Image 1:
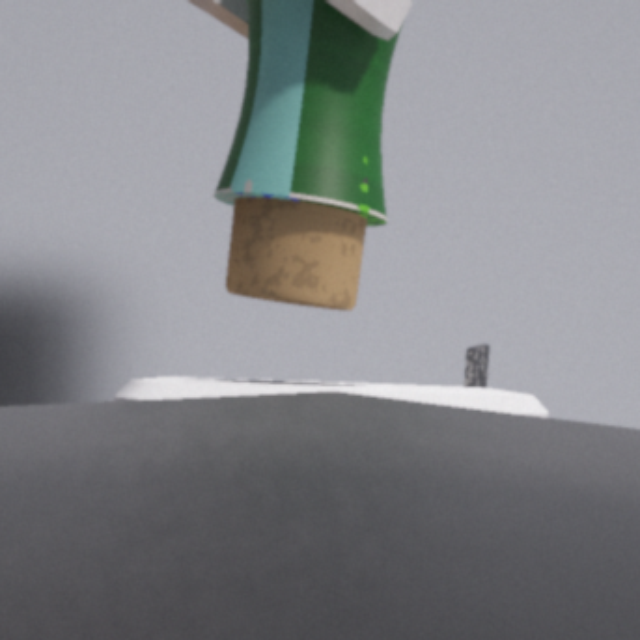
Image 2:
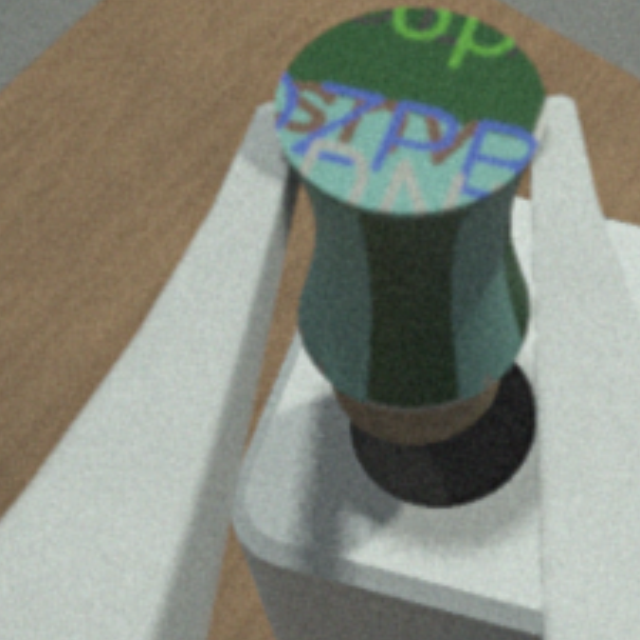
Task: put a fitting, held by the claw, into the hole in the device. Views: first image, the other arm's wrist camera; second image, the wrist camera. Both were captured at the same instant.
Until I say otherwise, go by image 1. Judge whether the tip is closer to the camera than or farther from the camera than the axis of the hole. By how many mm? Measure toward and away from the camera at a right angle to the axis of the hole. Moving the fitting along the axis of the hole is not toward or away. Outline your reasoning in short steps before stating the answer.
Image 1: tip at (290, 301), hole at (291, 383)
Image 2: tip at (416, 372), hole at (444, 417)
Let g be the gap along the axis, d the offset away from image 1's camera, and s the offset to the right in image 1
s ≈ -0.4 mm
In image 1 it looks 9.0 mm out along the axis: 1.0 g + 0.02 d = 9.0
In image 2 it looks -2.1 mm across the axis (right is positive): -0.94 d + 0.34 s = -2.1
Solving: g = 9.0 mm, d = 2.1 mm
So: 2.1 mm farther
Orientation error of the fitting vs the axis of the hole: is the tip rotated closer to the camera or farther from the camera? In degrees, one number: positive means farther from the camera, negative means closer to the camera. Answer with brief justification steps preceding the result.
If it were straight, the fitting would be seen about 93° from end-on
It's seen about 92° from end-on
Its tail end leans 93 - 92 = 1° closer to the camera, so its tip points farther from the camera
So: +1
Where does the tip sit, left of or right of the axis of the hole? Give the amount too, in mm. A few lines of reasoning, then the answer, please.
Tip at (290, 301), hole at (291, 383)
Gap along the axis ≈ 8.9 mm
Pushed straight in, it lands at (288, 382)
Its miss has a component of 3.6 px left
Scale that way ≈ 8.96 px/mm
Offset = 3.6 / 8.96 = 0.4 mm
So: 0.4 mm left
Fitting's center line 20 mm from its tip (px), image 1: (312, 114)
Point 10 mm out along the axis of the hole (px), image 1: (294, 290)
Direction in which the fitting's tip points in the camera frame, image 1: [-0.14, 0.98, 0.17]
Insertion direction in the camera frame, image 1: [-0.04, 0.99, 0.16]
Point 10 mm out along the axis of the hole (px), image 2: (440, 367)
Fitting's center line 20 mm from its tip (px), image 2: (414, 234)
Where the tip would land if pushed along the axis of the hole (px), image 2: (421, 417)
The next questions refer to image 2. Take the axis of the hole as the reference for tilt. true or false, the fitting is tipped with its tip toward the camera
true
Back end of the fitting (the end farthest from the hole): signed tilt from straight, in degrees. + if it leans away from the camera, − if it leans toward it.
5°
